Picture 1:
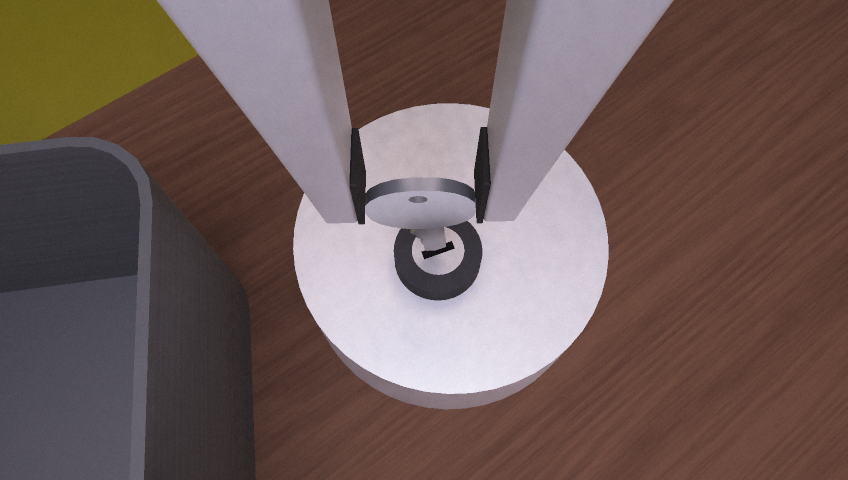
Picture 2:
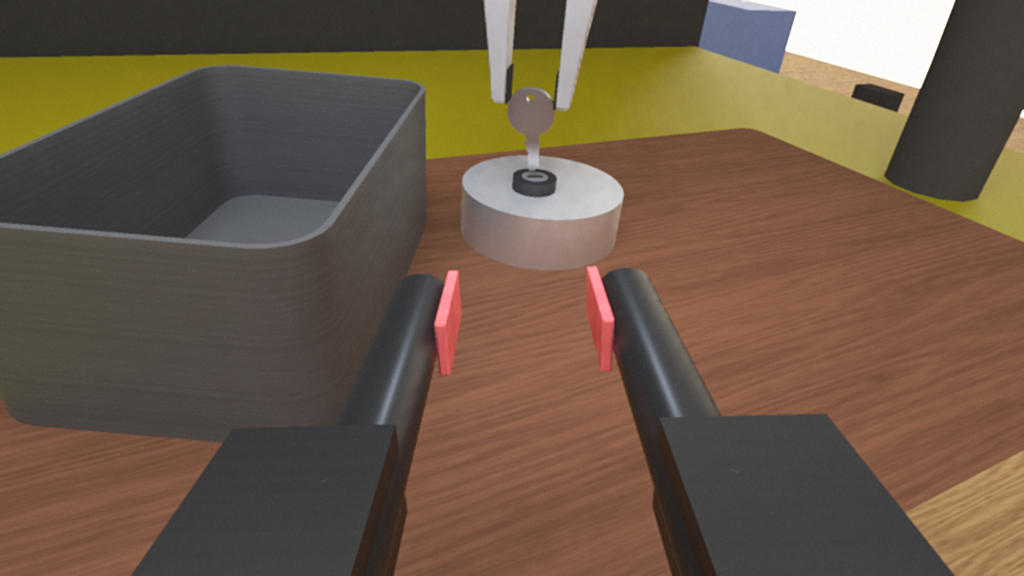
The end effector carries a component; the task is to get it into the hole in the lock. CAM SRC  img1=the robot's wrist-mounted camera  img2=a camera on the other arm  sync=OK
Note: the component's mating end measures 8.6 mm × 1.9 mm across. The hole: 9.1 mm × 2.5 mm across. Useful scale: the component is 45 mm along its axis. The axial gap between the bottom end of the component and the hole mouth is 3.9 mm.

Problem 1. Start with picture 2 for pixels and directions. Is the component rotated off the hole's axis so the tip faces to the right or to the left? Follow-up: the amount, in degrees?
5° right
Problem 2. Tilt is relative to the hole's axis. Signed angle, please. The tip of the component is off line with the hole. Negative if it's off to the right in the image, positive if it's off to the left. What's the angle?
-5°
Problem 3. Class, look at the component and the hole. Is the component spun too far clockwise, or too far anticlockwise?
clockwise
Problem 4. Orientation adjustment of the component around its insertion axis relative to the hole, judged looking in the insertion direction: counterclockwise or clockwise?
counterclockwise
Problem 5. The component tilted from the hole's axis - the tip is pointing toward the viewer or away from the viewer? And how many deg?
5° away
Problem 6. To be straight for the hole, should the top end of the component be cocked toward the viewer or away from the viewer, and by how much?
Away from the viewer, 5°
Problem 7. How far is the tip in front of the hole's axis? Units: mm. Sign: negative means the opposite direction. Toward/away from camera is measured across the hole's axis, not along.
0
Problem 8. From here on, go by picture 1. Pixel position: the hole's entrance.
(438, 250)
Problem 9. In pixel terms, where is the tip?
(430, 247)
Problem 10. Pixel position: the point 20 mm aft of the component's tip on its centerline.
(425, 223)
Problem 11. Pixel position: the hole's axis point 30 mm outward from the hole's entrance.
(440, 201)
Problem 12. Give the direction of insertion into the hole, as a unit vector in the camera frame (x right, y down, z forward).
[-0.01, 0.39, 0.92]
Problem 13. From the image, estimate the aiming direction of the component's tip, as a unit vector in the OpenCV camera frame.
[0.07, 0.29, 0.95]
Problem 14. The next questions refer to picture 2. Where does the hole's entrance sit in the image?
(534, 176)
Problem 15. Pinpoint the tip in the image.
(531, 169)
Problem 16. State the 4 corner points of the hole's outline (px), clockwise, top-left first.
(526, 175), (542, 175), (543, 177), (527, 177)
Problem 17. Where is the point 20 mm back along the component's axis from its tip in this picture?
(531, 135)
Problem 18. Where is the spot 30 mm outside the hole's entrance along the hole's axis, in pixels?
(540, 123)
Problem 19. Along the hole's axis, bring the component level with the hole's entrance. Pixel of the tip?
(530, 176)
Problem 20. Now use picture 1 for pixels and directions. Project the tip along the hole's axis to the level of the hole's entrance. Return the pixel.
(430, 252)
